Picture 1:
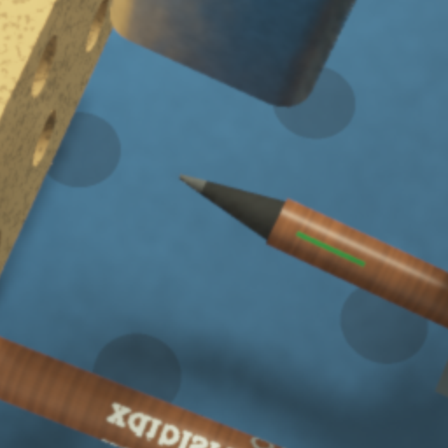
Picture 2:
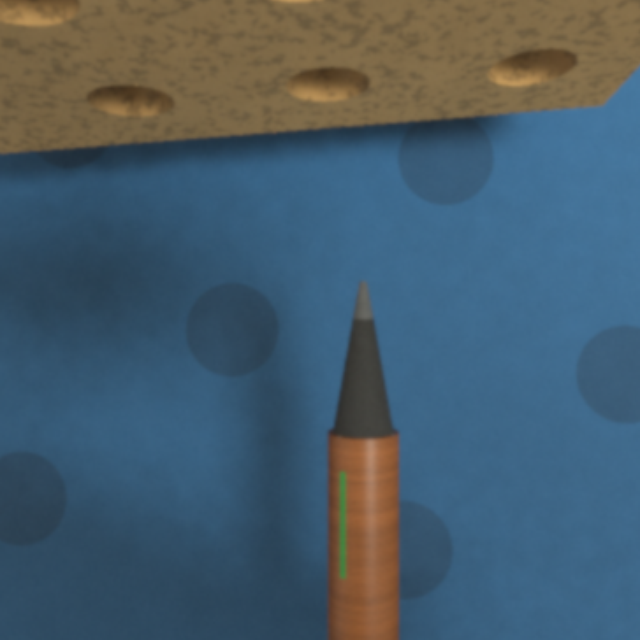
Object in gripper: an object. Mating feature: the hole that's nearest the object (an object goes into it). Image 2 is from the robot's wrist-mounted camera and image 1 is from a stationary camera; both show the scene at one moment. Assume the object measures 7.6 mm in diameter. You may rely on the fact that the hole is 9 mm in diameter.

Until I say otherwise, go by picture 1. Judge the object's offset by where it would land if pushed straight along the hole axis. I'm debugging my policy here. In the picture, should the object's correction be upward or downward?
Downward
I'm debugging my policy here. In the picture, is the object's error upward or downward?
Upward
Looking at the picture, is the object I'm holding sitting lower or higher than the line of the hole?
higher
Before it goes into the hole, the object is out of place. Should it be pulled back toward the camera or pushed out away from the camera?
Pulled back
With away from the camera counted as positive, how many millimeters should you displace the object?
-2.2 mm
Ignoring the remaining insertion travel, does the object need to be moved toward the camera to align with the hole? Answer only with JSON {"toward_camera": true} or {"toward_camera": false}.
{"toward_camera": true}
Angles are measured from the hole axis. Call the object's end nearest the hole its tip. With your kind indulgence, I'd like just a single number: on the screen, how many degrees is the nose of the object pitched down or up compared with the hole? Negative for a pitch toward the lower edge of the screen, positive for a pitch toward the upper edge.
+4.5°
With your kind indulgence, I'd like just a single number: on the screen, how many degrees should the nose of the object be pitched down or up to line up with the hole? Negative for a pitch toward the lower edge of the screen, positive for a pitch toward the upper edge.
-4.5°
